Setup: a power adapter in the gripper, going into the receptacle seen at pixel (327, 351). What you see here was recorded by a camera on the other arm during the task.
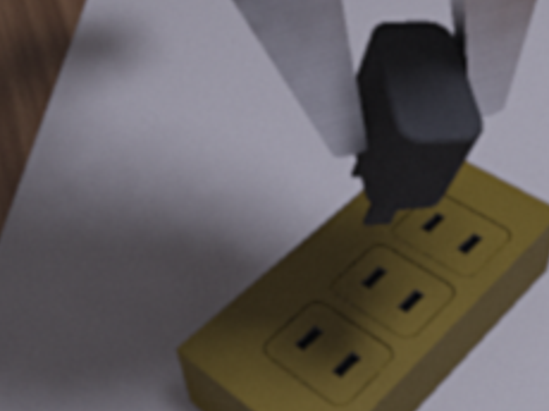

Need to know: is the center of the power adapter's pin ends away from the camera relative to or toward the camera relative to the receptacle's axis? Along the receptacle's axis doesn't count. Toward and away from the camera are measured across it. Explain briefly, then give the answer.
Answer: Tip at (369, 199), receptacle at (327, 351)
Gap along the axis ≈ 42.1 mm
Pushed straight in, it lands at (367, 311)
Its miss has a component of 39.7 px away from the camera
Scale that way ≈ 3.1 px/mm
Offset = 39.7 / 3.1 = 12.8 mm
So: Away

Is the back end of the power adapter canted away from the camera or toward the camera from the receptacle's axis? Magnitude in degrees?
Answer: Toward, 11 degrees

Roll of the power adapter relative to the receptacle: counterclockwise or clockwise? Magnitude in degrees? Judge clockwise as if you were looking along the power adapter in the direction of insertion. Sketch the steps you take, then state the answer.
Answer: Across its tip, its midline runs from (356, 200) to (382, 198)
Matched to the receptacle, that would run from (361, 206) to (378, 191)
So it's rolled about 36° clockwise
So: Clockwise, 36 degrees

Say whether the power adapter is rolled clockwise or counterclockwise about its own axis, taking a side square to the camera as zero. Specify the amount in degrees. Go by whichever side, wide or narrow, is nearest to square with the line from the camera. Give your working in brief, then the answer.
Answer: Across its tip, its midline runs from (356, 200) to (382, 198)
Square to the camera, that would run from (357, 193) to (382, 205)
So it's rolled about 34° counterclockwise
So: Counterclockwise, 34 degrees

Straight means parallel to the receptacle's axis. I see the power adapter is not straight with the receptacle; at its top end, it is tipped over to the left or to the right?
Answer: It is tipped to the right.

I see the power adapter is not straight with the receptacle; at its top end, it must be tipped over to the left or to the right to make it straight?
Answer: It must be tipped to the left.
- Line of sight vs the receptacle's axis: 35 degrees
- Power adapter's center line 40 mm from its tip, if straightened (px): (372, 52)
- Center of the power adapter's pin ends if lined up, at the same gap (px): (323, 241)
